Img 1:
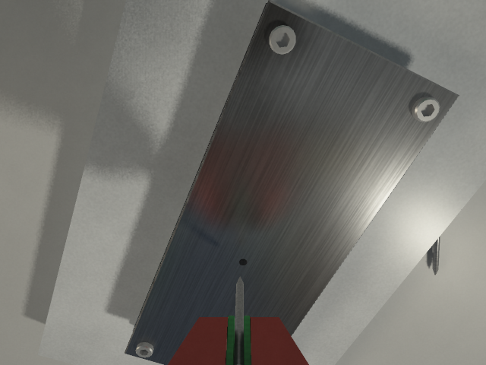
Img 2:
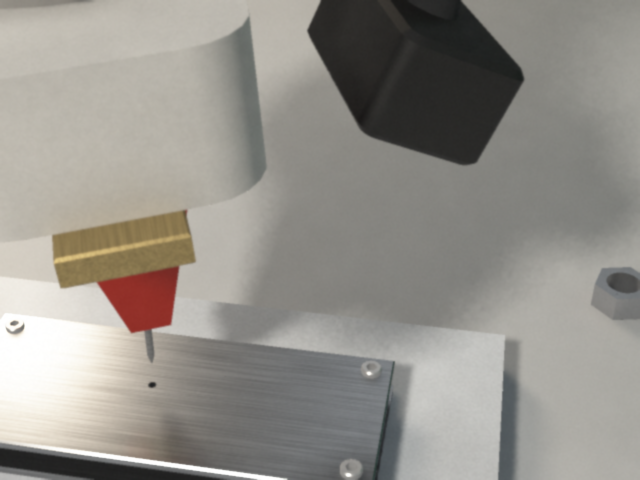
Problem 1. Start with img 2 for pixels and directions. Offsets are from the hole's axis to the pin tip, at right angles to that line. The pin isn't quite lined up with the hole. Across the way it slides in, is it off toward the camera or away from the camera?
away
